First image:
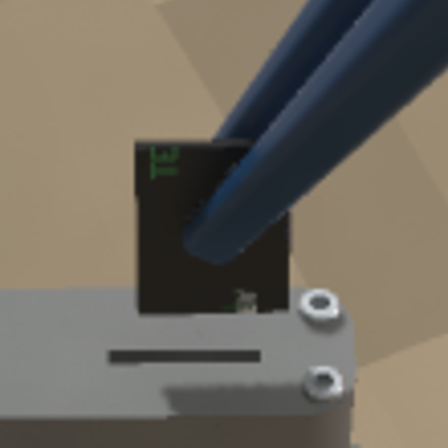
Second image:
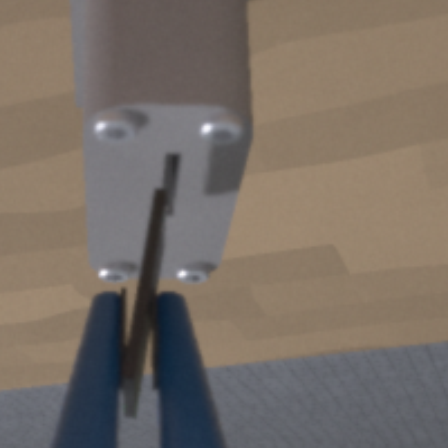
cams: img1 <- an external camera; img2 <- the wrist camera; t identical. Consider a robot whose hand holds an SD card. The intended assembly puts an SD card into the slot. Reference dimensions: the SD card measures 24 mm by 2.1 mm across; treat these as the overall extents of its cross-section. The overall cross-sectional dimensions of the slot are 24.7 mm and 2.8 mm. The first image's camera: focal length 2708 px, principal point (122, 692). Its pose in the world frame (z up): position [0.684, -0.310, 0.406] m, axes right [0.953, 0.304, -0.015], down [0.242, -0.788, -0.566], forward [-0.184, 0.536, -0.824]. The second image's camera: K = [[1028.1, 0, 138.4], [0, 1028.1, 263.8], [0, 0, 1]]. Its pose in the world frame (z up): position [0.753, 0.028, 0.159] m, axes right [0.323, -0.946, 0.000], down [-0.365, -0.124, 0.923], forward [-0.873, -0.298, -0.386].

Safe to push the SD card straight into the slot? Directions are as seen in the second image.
Not yet. Tilt the SD card's back end 9.2 degrees to the right, pivoting on its leading end. Move the SD card 2 mm to the right and 5 mm away from the viewer. Then push it straight in.
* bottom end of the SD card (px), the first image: (212, 310)
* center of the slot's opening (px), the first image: (184, 356)
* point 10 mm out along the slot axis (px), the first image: (184, 314)
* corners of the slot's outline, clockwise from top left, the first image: (108, 350), (260, 349), (261, 362), (108, 363)
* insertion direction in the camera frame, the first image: [0.02, 0.57, 0.82]
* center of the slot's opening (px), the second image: (169, 186)
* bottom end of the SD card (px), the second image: (159, 219)
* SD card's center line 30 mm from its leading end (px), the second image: (131, 387)
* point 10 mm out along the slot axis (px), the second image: (170, 237)
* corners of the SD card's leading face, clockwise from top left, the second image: (154, 186), (167, 188), (164, 248), (152, 246)
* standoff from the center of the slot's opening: 9 mm
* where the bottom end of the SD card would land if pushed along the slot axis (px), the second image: (159, 174)
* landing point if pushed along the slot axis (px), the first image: (212, 347)
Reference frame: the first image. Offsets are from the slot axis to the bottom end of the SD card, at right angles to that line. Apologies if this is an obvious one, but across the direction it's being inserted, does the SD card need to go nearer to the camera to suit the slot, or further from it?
nearer
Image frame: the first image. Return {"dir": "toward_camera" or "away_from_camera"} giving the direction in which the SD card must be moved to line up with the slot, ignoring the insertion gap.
{"dir": "toward_camera"}
